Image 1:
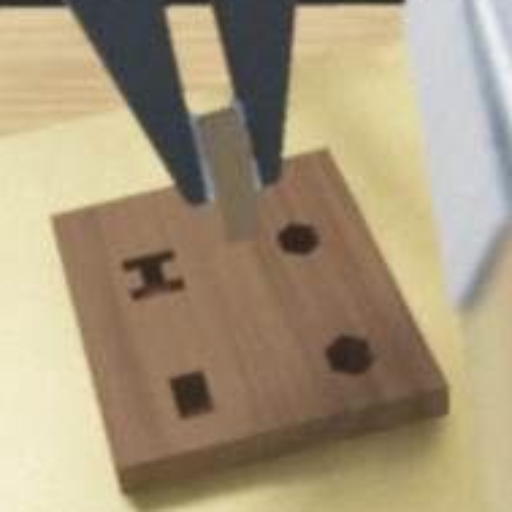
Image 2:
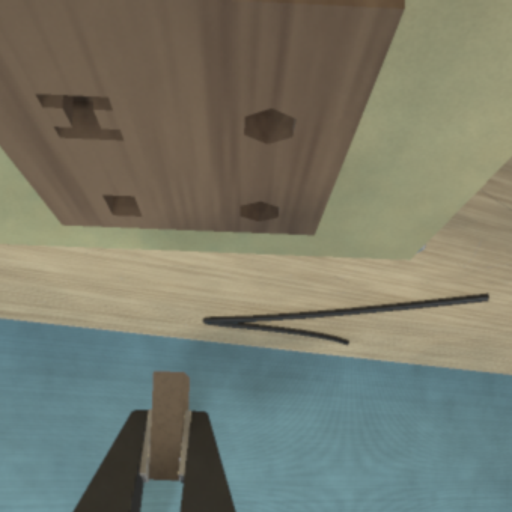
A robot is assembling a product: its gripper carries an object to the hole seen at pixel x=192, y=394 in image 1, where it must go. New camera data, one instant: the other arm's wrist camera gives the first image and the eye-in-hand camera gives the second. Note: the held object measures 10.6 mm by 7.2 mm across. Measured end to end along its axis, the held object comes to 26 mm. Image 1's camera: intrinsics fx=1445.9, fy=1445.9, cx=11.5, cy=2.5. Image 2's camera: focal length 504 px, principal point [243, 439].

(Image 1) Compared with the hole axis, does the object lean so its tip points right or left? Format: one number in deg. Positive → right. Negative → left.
1

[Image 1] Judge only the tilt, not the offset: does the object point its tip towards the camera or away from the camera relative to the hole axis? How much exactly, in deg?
0 degrees

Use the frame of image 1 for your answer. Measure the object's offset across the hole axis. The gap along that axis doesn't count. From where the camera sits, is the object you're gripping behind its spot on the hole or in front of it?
Behind

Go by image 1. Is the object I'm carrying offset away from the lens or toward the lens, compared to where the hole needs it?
It's offset away from the lens.

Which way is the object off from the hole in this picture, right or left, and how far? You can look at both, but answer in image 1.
Right, 13 mm

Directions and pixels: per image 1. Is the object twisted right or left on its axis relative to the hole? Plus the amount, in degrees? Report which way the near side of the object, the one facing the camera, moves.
2 degrees right
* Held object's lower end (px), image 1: [235, 221]
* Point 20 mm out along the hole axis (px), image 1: [182, 333]
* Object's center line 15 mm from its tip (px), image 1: [228, 167]
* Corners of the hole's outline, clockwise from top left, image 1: [167, 378], [202, 369], [217, 411], [180, 420]
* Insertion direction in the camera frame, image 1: [0.17, 0.78, 0.60]
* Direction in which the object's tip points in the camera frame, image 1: [0.18, 0.77, 0.61]
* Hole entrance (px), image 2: [123, 206]
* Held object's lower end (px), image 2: [172, 374]
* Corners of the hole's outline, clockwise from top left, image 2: [102, 194], [134, 196], [142, 216], [112, 215]
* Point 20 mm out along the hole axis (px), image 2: [120, 284]
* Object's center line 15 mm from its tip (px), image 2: [169, 435]
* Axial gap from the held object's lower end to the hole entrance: 43 mm
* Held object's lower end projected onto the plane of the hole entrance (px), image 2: [178, 199]
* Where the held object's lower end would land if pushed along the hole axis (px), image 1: [251, 359]

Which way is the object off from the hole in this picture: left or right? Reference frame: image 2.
right

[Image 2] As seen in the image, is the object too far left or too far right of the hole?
Too far right
